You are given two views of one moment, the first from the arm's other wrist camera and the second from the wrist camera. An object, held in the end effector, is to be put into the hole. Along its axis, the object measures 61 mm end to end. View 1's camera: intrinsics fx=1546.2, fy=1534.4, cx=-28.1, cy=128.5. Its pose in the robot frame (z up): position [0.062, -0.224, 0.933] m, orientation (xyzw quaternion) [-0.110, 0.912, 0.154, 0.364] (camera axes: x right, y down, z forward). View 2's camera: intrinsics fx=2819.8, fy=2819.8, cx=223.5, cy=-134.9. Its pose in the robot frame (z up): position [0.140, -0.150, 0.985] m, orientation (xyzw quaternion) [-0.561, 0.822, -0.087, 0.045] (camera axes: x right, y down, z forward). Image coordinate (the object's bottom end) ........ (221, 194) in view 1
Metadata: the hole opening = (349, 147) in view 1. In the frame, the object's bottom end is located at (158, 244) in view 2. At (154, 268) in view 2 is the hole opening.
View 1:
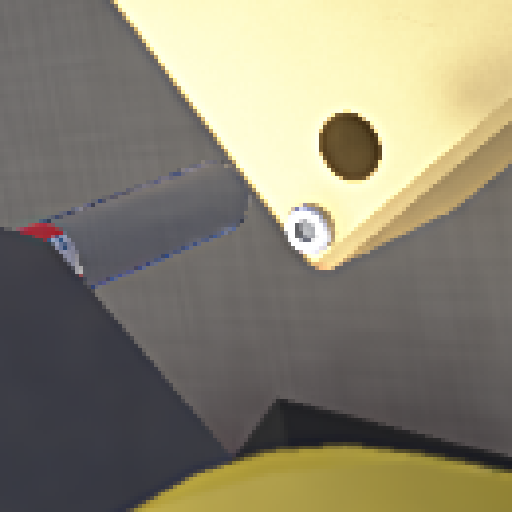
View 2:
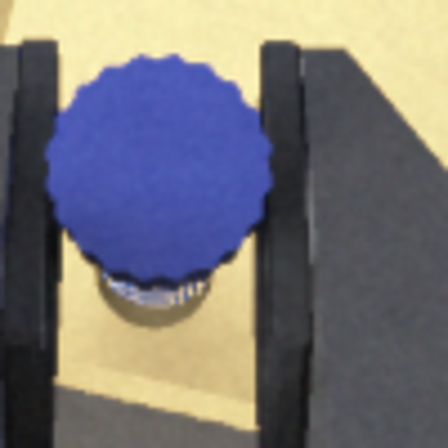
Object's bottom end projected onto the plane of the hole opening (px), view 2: (157, 266)
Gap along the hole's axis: 27.9 mm

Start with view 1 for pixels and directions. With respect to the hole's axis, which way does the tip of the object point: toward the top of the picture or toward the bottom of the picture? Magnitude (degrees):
0°
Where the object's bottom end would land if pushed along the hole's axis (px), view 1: (349, 145)

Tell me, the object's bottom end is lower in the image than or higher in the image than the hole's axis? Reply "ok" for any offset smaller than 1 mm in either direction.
ok

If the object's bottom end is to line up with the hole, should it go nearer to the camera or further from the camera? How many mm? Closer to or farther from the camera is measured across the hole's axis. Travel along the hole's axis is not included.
Further, 0.2 mm
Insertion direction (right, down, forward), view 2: [-0.02, 0.19, 0.98]
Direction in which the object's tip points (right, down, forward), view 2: [-0.02, 0.19, 0.98]
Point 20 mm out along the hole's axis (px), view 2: (154, 253)
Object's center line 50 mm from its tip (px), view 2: (158, 185)
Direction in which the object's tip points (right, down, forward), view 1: [0.70, -0.20, 0.69]
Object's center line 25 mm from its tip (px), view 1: (81, 249)
